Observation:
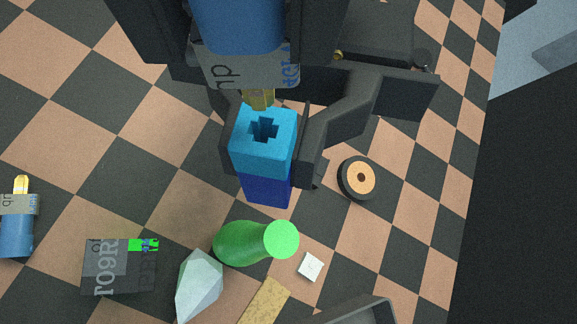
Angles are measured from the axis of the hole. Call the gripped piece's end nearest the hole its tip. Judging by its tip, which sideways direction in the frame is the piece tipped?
Right
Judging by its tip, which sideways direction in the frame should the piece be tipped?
Left
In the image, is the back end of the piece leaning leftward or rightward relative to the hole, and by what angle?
Leftward, 1.9°
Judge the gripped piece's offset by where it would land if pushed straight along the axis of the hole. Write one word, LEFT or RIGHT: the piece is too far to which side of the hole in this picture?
RIGHT
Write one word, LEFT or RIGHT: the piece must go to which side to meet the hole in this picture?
LEFT
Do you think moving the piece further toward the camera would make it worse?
No
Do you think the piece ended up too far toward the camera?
No
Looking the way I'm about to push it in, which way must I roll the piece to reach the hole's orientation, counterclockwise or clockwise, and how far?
Clockwise, 11.7°.
